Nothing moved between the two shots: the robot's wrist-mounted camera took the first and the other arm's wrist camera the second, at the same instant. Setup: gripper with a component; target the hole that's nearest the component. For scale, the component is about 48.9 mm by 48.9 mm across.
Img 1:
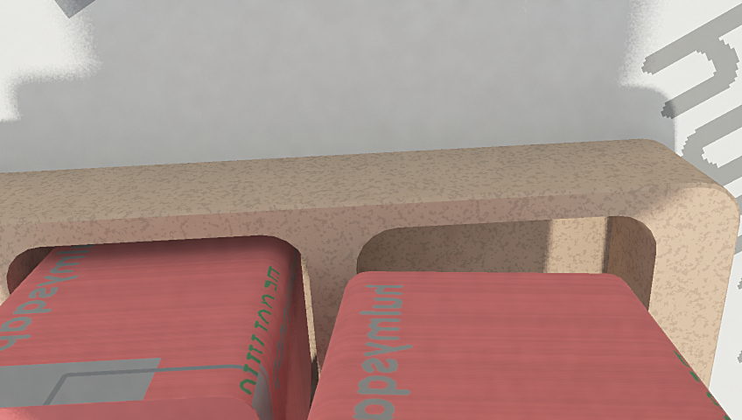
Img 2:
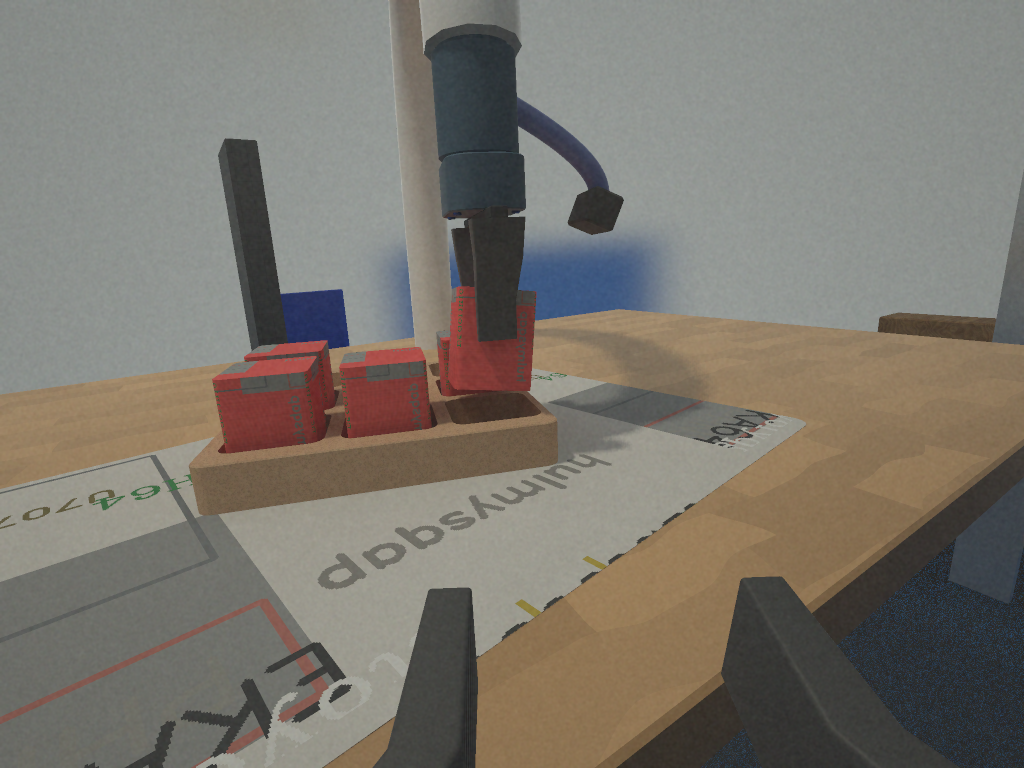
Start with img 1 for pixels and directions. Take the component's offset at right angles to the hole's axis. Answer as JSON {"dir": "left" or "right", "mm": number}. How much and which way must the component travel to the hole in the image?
{"dir": "right", "mm": 6.5}
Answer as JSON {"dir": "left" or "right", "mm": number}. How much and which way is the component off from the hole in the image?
{"dir": "left", "mm": 6.5}
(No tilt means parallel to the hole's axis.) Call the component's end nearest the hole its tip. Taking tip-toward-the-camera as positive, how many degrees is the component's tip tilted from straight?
-9 degrees
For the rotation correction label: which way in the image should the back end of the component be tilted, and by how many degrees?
Right, 3°
